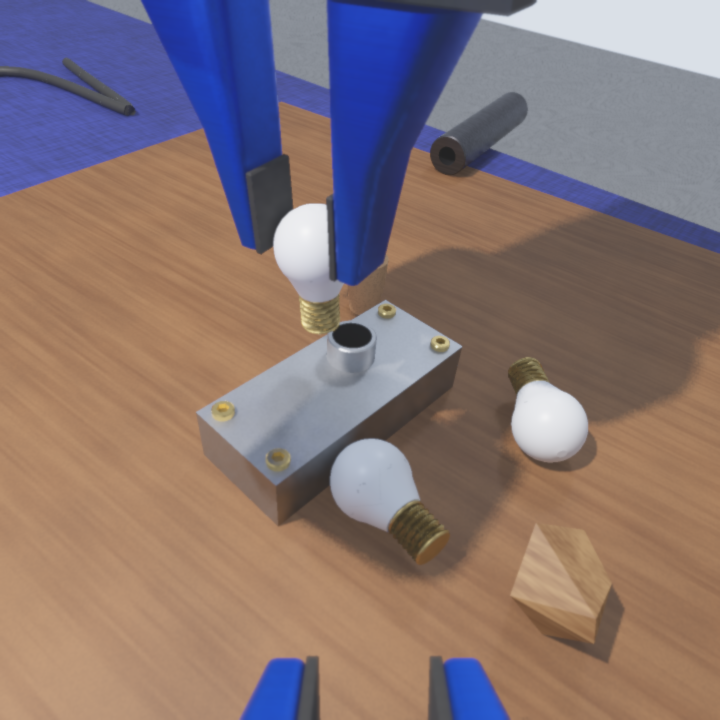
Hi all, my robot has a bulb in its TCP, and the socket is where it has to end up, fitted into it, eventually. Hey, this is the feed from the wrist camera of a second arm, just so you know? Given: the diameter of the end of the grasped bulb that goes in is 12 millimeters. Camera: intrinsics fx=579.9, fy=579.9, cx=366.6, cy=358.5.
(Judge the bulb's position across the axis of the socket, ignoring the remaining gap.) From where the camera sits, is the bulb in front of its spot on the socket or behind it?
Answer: in front
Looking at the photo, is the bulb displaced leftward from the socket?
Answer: Yes
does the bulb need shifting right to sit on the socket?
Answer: yes
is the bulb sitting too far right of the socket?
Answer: no
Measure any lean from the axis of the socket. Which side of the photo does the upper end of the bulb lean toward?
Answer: The left.
